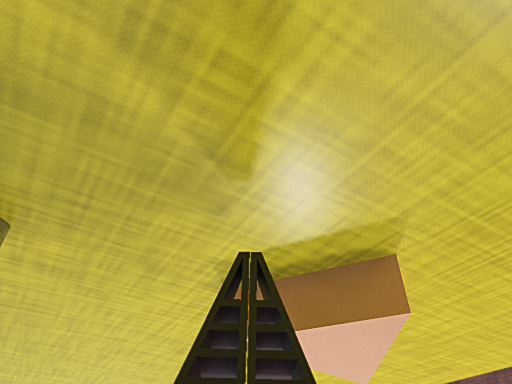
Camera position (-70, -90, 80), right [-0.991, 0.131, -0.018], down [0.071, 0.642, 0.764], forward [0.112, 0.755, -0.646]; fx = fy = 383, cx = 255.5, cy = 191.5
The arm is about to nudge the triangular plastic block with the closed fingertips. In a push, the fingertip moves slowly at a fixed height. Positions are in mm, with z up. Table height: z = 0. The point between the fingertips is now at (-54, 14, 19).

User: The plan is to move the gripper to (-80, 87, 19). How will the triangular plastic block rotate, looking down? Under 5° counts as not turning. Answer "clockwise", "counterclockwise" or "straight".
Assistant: straight

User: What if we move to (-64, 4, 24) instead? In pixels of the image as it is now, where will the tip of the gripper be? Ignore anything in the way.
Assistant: (279, 255)

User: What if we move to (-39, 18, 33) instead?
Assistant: (203, 309)

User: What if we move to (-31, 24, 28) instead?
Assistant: (183, 303)
